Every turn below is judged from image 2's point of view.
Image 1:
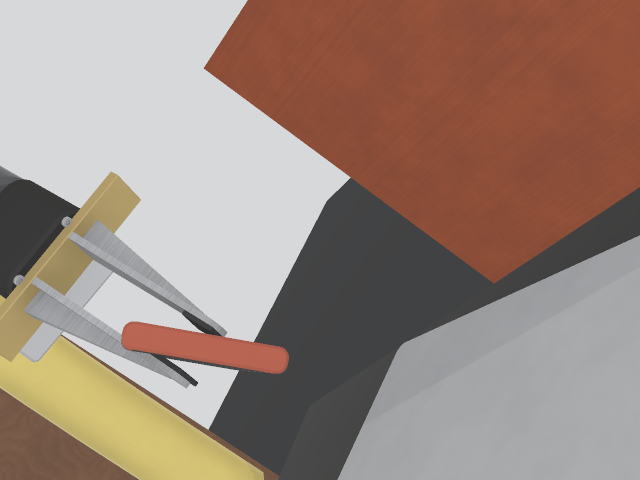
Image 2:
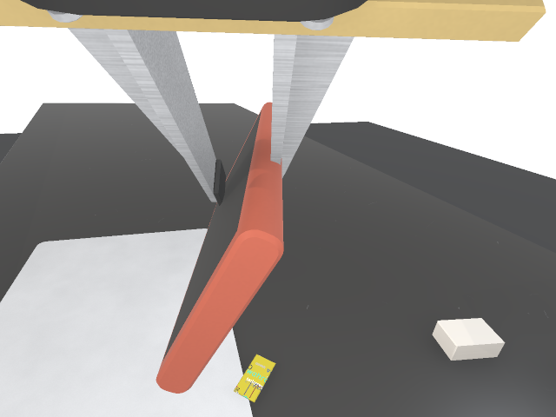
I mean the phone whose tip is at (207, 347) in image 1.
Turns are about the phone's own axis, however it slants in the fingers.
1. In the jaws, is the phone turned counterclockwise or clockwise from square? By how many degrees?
26° clockwise

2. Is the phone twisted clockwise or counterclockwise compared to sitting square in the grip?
Clockwise
